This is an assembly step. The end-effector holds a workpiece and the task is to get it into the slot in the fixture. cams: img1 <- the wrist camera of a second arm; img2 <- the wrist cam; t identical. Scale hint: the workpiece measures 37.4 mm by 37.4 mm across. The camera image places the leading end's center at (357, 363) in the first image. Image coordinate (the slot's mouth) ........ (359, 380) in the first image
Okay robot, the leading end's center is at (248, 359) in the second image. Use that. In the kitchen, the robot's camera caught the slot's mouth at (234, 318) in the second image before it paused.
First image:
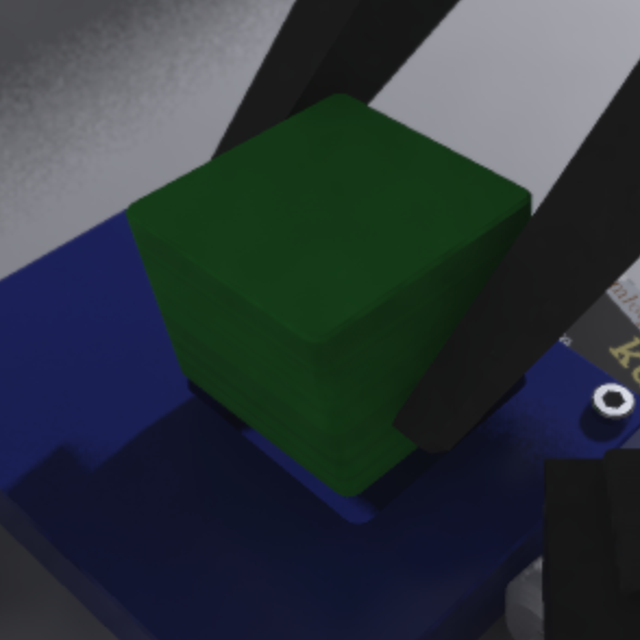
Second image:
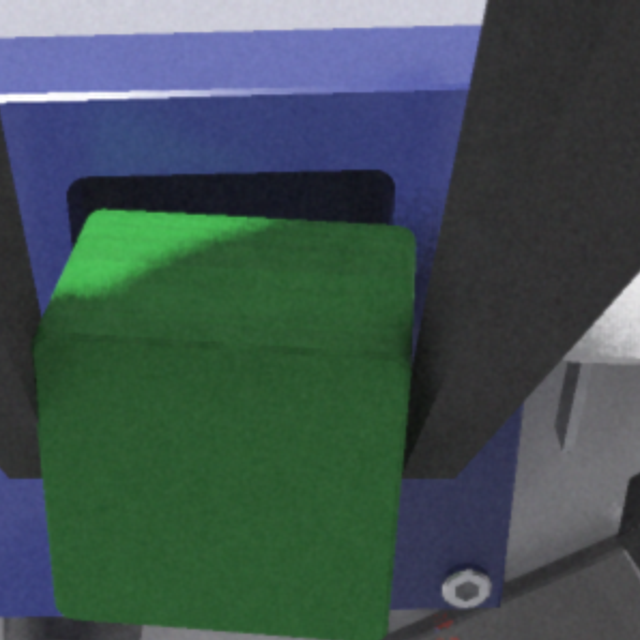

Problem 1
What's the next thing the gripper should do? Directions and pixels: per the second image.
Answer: Swing the workpiece's tail end 7° right, pivoting on its leading end. Move the workpiece 1.7 mm left and 1.7 mm closer to the camera. Then guide it straight in.
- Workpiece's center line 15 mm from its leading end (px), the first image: (343, 283)
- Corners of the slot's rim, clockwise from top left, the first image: (178, 381), (360, 257), (533, 379), (358, 530)
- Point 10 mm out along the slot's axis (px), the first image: (356, 336)
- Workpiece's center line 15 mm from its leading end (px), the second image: (233, 428)
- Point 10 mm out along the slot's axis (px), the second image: (234, 361)
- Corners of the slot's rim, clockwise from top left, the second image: (64, 177), (396, 168), (383, 443), (93, 449)
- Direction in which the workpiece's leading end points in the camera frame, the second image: [0.12, -0.60, 0.79]
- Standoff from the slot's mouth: 6.8 mm
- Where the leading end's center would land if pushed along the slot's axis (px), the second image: (248, 330)
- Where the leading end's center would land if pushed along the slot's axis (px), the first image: (359, 392)
